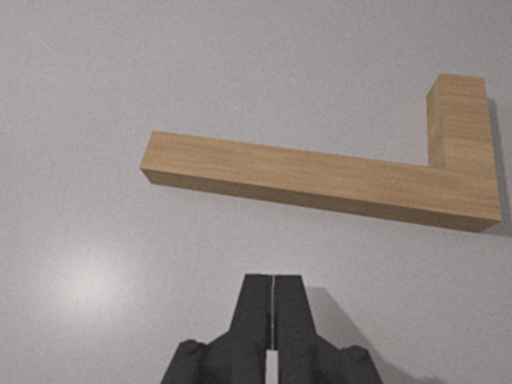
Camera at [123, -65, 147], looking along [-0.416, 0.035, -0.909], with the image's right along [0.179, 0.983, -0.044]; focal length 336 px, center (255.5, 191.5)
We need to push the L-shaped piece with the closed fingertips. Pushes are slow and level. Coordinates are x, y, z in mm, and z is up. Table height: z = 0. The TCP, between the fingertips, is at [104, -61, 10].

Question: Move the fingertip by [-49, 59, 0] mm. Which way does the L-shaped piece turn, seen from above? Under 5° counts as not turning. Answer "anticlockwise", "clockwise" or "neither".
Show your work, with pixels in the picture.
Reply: The push goes from [272, 291] to [377, 159].
In the picture, it goes mostly up.
The center of mass is at [349, 166].
The push's line passes right of the center of mass.
Pushing up, right of the center of mass, turns it counterclockwise.
Answer: anticlockwise
